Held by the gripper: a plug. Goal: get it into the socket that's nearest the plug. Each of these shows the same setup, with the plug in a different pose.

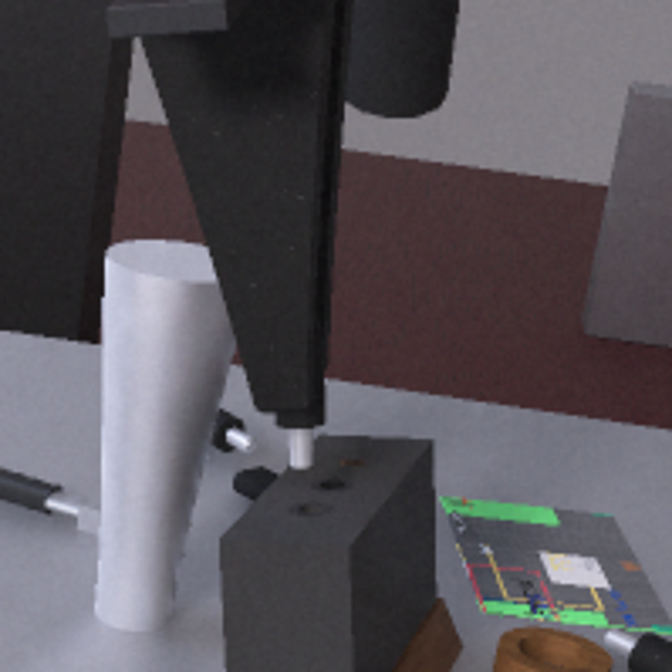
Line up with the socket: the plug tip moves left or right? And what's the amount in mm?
Right, 1.7 mm
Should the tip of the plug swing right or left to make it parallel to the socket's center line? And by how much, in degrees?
0°
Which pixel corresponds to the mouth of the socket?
(311, 509)
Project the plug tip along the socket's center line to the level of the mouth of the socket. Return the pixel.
(303, 509)

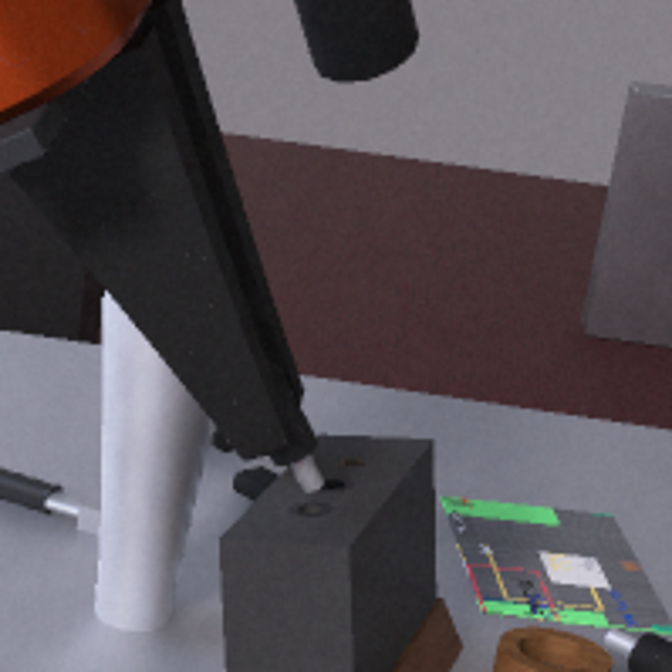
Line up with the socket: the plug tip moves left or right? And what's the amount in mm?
Left, 1.2 mm
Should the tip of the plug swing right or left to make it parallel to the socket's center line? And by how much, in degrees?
Left, 23°
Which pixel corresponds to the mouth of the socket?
(311, 509)
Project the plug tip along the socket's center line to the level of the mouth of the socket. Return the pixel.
(315, 501)

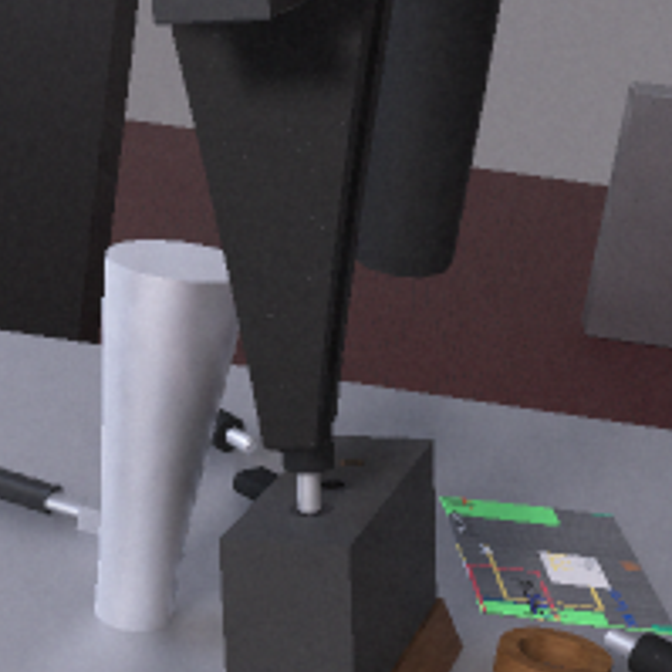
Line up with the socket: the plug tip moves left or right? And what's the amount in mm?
Right, 0.2 mm
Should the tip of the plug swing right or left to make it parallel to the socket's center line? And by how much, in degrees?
0°
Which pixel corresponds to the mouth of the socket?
(311, 509)
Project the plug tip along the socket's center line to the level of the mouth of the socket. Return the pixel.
(310, 512)

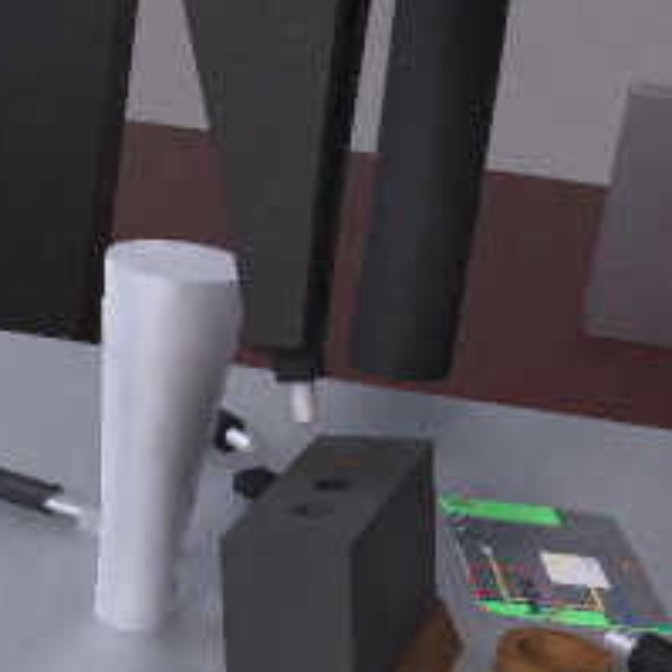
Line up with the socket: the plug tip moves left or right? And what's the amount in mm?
Right, 0.2 mm
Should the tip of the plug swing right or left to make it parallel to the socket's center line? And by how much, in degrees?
Left, 5°
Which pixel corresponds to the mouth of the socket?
(311, 509)
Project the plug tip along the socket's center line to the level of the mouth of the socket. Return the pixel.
(310, 507)

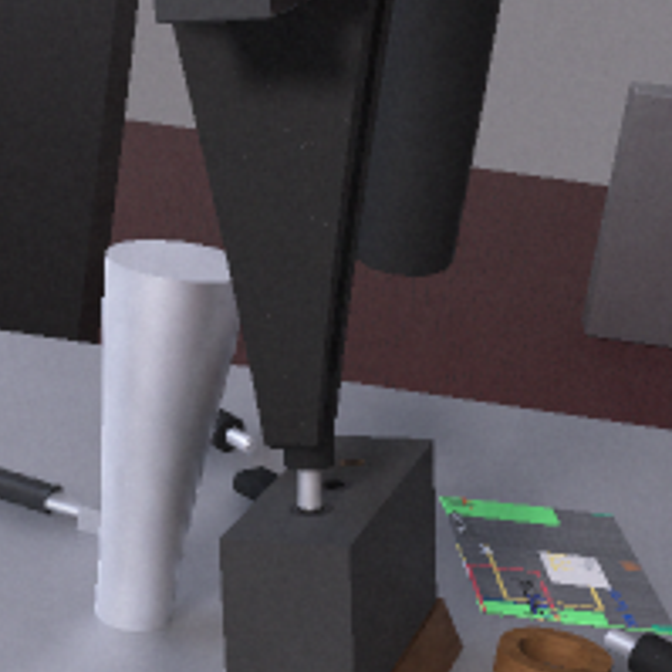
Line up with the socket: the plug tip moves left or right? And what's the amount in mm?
0.0 mm
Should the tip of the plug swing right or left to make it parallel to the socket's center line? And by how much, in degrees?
0°
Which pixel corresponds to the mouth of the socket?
(311, 509)
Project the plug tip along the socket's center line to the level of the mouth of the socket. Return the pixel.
(311, 509)
